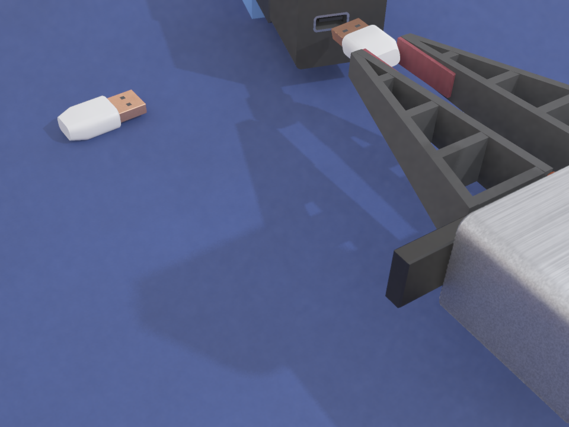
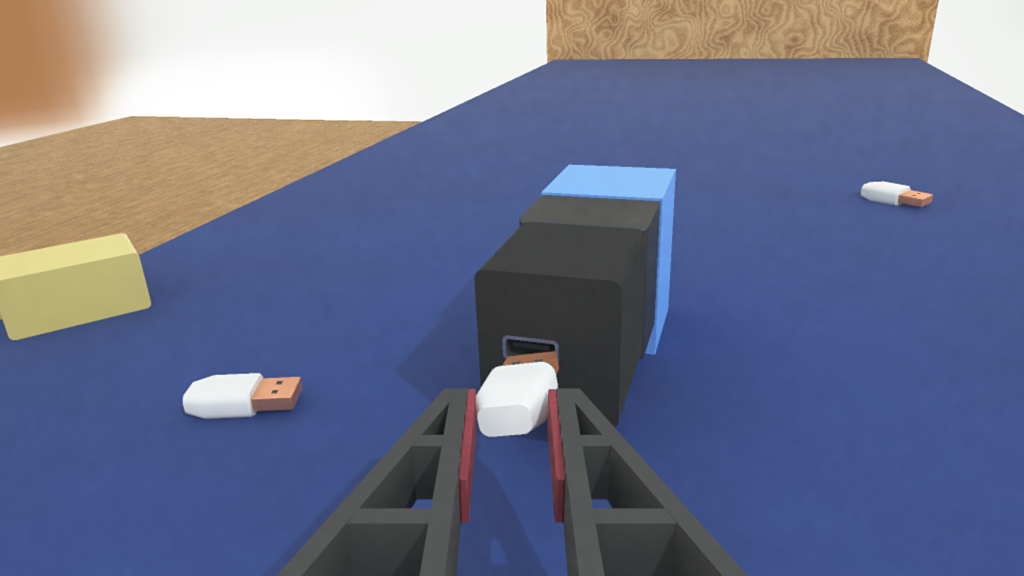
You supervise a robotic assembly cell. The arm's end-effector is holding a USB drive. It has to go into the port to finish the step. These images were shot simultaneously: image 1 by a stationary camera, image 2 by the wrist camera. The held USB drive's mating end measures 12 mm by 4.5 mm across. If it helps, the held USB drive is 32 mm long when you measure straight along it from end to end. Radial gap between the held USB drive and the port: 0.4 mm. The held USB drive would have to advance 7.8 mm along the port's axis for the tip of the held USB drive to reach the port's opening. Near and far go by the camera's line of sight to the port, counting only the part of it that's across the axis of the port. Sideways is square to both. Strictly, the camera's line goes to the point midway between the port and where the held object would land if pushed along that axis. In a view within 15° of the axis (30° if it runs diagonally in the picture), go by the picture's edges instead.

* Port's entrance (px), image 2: [530, 350]
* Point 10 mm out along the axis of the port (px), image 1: [339, 35]
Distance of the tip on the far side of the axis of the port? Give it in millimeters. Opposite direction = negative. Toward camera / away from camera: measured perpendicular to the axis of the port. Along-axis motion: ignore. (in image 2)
-2.6
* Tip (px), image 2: [533, 362]
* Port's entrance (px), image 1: [331, 22]
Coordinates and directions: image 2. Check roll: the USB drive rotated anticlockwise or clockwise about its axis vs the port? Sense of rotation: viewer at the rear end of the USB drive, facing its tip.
Anticlockwise
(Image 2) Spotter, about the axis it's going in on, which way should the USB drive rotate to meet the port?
Clockwise
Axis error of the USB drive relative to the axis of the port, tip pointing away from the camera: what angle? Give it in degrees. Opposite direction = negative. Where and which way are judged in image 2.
10
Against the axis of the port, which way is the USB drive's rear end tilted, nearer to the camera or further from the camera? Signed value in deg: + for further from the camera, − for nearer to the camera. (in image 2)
-10
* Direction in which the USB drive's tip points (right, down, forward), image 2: [0.20, -0.26, 0.94]
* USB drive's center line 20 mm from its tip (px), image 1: [370, 47]
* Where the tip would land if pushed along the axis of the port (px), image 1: [338, 18]
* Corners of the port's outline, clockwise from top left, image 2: [505, 338], [554, 344], [555, 362], [506, 356]
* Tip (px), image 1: [345, 28]
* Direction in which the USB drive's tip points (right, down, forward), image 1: [-0.39, -0.53, 0.75]
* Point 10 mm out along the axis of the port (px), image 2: [518, 370]
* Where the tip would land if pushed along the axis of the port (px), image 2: [541, 347]
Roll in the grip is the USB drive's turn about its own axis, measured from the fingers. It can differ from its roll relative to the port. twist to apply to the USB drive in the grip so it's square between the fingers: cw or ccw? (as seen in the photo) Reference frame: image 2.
cw
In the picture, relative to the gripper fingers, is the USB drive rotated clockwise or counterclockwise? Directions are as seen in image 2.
It's rotated counterclockwise.
